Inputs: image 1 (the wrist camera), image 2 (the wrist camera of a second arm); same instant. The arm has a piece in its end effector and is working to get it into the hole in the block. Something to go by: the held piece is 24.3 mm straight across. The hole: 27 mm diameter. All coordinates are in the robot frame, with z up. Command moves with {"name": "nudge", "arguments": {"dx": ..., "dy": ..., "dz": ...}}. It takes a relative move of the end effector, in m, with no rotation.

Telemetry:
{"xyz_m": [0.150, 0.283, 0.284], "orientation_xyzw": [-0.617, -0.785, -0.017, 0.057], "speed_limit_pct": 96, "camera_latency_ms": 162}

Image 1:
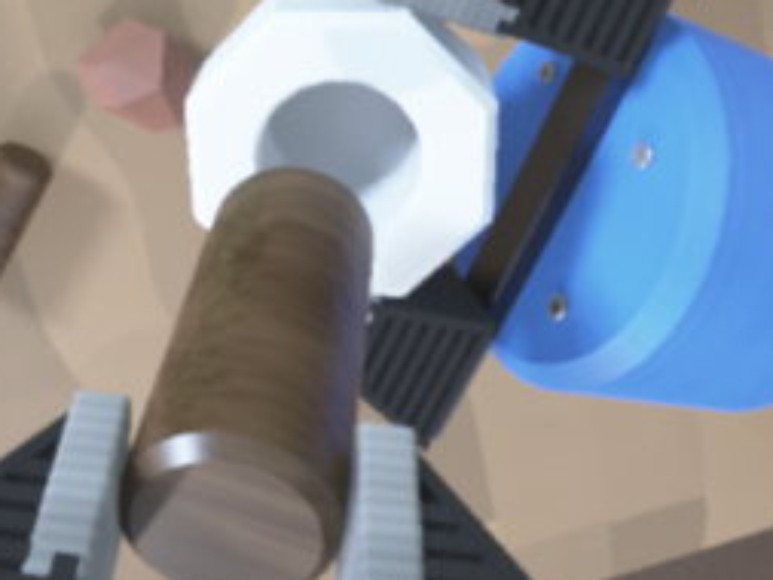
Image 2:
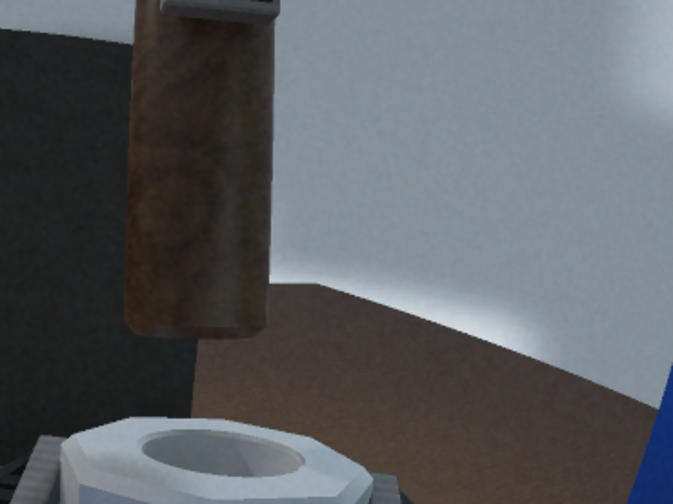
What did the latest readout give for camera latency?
162 ms

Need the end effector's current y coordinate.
0.283 m
